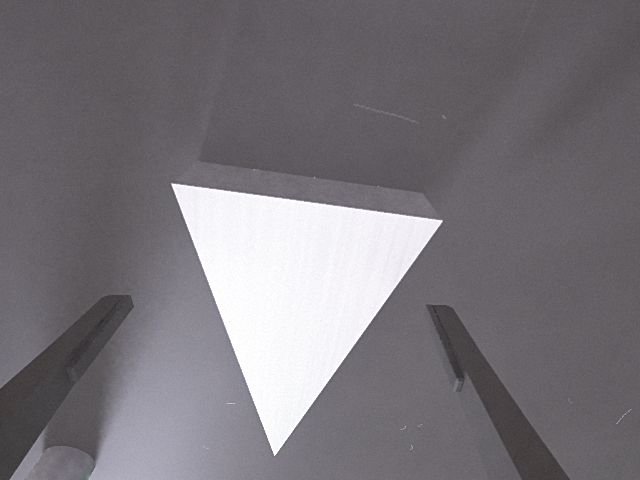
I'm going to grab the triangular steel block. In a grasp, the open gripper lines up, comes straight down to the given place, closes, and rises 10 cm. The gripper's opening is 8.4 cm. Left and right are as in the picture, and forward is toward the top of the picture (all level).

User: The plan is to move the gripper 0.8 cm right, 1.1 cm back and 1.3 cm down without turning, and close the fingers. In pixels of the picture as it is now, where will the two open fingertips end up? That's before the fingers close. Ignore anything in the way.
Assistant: (183, 302) and (431, 310)

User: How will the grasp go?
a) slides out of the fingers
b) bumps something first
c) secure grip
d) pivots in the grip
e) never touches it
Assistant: c
